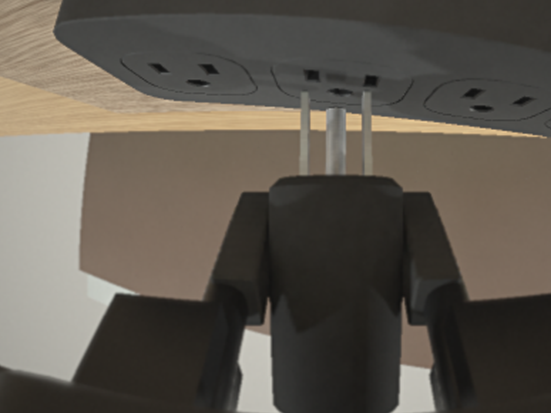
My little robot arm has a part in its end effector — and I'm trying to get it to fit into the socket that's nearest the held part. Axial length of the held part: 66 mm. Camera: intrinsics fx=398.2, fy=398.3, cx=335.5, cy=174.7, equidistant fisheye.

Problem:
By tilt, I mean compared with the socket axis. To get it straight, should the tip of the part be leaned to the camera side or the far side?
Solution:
Lean it 2° to the camera side.

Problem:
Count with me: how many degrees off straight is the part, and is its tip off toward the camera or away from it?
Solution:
2 degrees, away from the camera.

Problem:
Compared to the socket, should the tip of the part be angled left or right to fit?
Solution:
Right.

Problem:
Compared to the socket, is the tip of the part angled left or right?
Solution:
Left.

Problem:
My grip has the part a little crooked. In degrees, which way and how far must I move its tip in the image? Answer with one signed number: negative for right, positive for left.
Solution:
-5°

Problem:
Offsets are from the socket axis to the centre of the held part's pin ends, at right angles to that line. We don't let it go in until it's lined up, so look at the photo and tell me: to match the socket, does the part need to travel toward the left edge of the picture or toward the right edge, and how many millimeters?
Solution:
Toward the right edge, 0.8 mm

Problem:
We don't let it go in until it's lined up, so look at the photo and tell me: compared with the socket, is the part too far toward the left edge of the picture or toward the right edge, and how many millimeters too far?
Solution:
Toward the left edge, 0.8 mm
